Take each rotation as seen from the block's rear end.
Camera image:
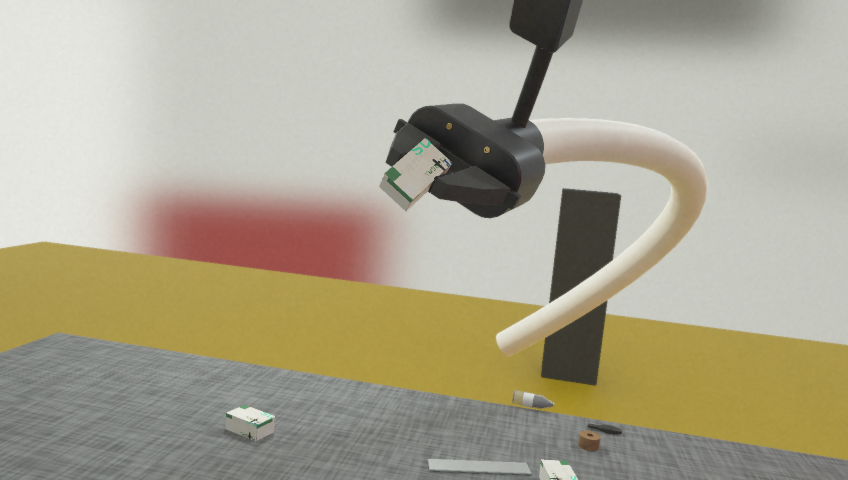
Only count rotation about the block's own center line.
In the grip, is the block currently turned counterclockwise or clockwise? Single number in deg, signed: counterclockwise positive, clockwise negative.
15
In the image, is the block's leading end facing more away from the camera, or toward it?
toward
